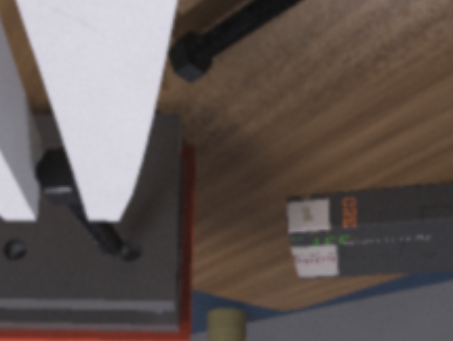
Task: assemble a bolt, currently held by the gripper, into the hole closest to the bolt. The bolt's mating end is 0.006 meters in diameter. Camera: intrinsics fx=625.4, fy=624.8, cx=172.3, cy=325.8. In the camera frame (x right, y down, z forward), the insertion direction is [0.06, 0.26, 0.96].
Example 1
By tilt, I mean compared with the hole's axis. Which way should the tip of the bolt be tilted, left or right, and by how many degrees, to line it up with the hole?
Left, 6 degrees

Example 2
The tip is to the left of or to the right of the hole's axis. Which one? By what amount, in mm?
Left, 4 mm

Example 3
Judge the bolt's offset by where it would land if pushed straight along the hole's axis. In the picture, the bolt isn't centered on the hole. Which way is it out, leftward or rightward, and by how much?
Leftward, 4 mm
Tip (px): (111, 246)
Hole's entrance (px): (129, 250)
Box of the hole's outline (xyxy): [117, 239, 142, 261]
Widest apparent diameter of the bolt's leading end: 24 px
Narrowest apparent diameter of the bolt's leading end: 21 px
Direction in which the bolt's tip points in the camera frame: [0.17, 0.27, 0.95]
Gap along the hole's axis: 6 mm
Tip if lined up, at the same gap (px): (126, 241)
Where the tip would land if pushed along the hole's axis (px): (115, 255)
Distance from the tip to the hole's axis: 4 mm
